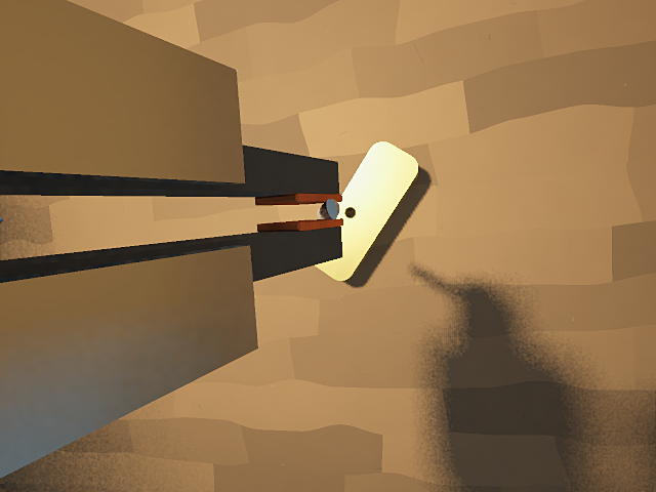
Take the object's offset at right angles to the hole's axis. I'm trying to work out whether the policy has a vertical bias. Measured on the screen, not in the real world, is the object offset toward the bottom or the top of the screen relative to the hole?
Bottom

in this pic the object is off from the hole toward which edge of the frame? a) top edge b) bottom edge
b

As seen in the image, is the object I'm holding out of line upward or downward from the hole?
downward

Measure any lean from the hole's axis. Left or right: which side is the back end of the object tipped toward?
Right

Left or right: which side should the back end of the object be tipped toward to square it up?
Left

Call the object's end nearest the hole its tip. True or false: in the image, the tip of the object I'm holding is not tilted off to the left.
False

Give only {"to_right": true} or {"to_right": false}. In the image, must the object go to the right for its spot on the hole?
{"to_right": false}

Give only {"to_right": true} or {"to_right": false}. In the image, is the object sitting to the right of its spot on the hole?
{"to_right": true}
